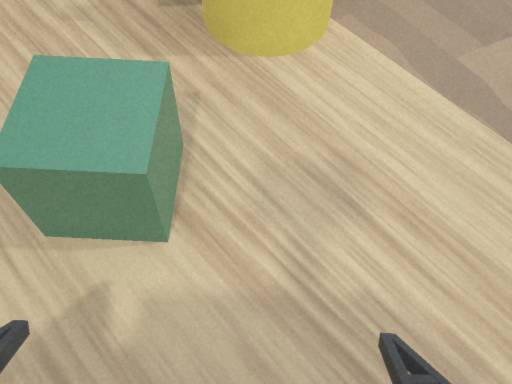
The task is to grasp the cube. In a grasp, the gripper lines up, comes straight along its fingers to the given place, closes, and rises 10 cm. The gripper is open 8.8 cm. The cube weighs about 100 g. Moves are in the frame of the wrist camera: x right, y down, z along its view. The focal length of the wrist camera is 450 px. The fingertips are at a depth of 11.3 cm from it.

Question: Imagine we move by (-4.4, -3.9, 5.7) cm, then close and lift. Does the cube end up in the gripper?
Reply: Yes
